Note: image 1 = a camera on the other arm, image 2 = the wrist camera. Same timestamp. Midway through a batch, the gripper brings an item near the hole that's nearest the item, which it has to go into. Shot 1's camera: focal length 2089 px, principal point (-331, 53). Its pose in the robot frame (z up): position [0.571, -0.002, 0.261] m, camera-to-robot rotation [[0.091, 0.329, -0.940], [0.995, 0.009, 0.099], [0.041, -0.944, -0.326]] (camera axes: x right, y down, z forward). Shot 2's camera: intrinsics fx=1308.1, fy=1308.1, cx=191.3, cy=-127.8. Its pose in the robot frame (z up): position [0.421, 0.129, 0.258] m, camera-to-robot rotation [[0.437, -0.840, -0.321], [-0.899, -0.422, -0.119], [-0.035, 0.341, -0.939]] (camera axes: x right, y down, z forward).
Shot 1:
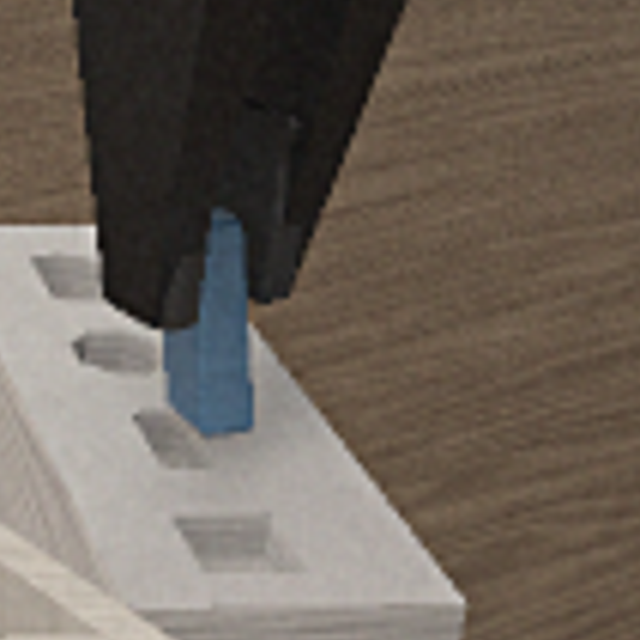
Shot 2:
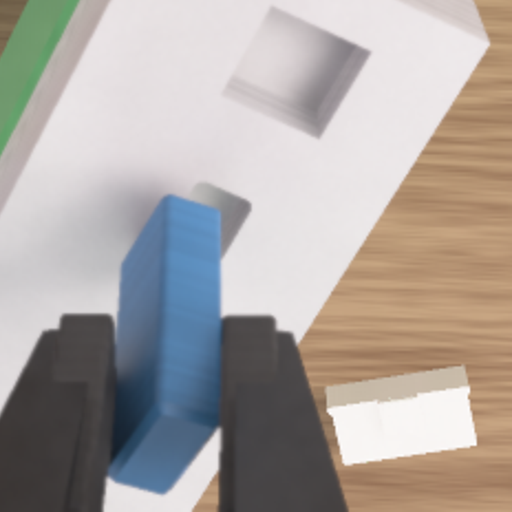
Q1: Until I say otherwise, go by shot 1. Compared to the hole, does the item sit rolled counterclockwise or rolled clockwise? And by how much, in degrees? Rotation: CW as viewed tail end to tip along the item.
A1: counterclockwise, 1.6 degrees
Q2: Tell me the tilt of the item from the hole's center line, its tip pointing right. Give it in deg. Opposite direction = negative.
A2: 10.8
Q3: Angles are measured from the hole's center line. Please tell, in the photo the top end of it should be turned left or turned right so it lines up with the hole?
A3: right
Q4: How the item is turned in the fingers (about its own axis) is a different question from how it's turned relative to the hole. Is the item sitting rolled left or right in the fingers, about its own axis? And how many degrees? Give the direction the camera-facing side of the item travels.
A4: left, 25.5 degrees
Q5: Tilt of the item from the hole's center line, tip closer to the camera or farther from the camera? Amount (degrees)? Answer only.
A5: closer, 8.1 degrees
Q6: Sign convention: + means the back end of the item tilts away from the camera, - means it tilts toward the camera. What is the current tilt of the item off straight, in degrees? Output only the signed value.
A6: +8.1
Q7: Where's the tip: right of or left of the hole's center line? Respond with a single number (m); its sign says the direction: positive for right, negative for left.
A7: 0.004
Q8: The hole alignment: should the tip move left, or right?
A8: left
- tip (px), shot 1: (210, 419)
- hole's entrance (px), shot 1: (173, 439)
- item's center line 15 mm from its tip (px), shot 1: (203, 307)
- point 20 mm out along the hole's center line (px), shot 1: (192, 300)
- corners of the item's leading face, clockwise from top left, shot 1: (172, 408), (213, 402), (249, 431), (207, 437)
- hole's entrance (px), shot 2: (200, 237)
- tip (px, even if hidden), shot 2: (170, 234)
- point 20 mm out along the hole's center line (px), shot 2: (194, 351)
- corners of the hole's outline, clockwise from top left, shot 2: (198, 178), (255, 203), (202, 293), (145, 269)
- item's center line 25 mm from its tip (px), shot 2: (163, 429)
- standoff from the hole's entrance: 0.003 m
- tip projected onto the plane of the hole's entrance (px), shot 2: (171, 217)
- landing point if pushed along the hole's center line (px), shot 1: (206, 442)
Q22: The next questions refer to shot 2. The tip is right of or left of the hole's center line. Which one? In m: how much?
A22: left, 0.004 m
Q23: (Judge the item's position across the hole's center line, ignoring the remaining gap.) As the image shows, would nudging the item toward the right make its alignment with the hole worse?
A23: No
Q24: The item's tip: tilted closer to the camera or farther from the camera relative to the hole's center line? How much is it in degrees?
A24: closer, 13.3 degrees
